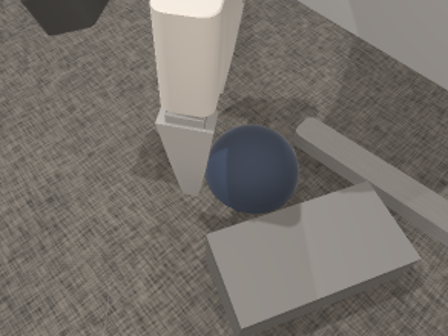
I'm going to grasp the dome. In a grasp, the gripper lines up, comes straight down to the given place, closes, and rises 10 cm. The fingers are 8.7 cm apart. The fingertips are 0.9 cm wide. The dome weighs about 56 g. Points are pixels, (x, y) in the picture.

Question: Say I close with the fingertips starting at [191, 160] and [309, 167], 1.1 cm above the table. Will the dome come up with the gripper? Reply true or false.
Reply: true
